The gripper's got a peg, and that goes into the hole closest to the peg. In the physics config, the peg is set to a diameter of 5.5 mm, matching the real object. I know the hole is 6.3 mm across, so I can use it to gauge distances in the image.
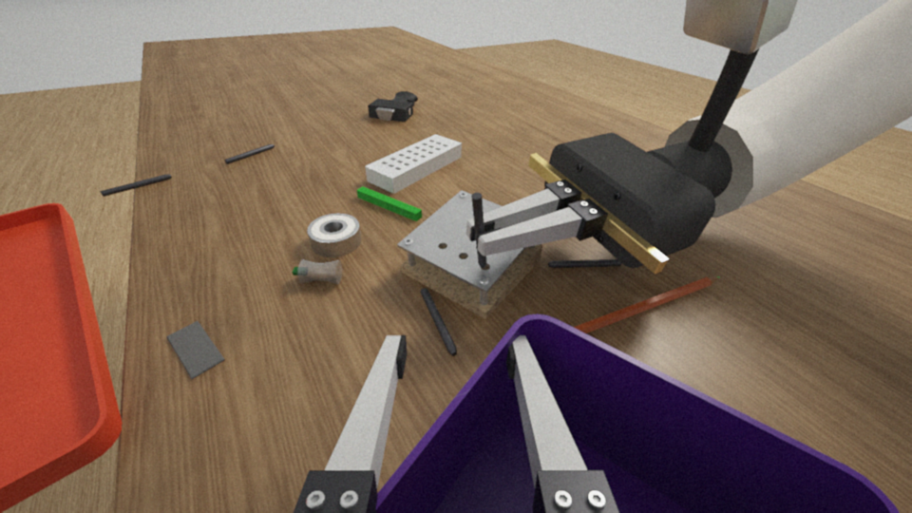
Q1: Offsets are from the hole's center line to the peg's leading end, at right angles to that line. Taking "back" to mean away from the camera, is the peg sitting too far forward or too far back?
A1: too far forward
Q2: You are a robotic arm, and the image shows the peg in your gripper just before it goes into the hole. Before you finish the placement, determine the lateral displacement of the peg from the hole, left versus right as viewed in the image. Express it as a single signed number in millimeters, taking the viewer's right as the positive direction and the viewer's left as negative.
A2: -2 mm
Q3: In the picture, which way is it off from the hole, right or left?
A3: left
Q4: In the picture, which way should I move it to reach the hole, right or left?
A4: right
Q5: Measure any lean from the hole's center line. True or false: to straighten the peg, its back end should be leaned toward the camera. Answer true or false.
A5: false
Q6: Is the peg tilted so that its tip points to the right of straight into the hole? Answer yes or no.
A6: yes
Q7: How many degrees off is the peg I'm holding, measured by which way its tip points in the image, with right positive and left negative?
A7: 3°
